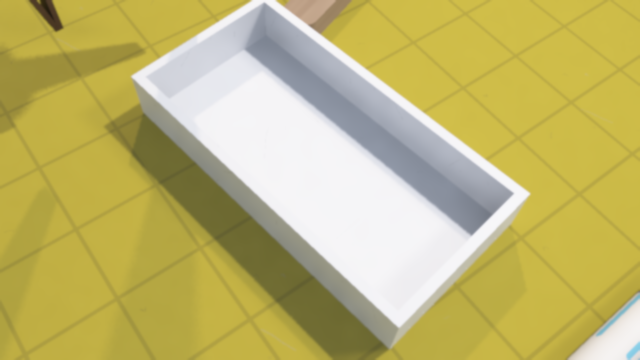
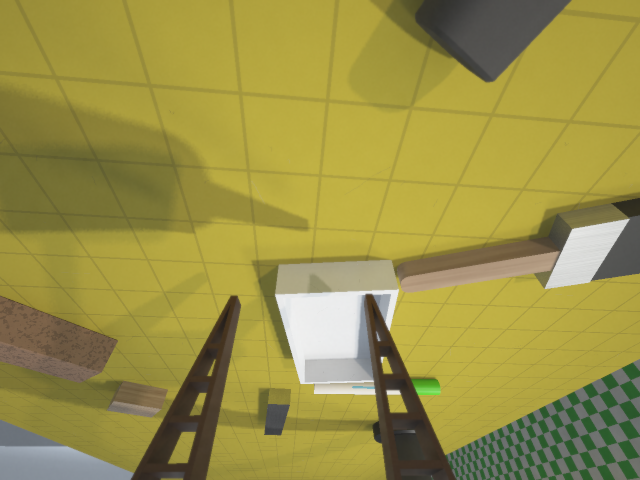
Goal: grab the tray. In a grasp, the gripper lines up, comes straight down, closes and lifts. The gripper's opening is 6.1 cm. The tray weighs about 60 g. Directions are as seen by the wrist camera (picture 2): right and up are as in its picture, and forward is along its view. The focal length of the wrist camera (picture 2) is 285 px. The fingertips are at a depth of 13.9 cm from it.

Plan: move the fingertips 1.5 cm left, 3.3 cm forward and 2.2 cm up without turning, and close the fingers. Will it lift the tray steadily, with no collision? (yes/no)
no
